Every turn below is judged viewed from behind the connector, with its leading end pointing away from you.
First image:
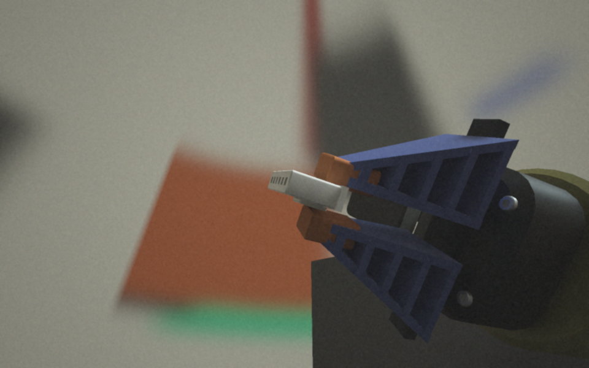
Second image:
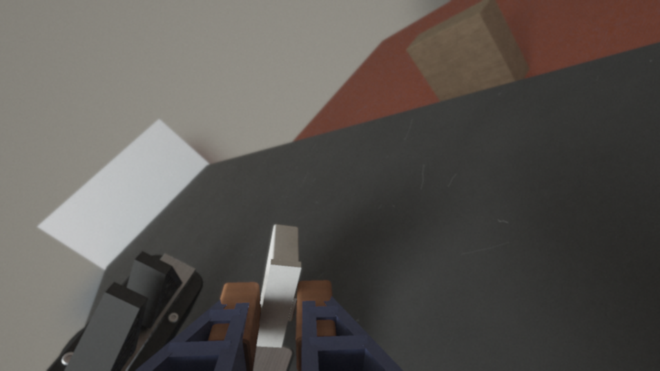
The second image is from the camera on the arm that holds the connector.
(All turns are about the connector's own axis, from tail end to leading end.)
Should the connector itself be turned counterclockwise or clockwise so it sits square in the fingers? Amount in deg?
11° counterclockwise
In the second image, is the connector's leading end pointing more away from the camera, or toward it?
Away
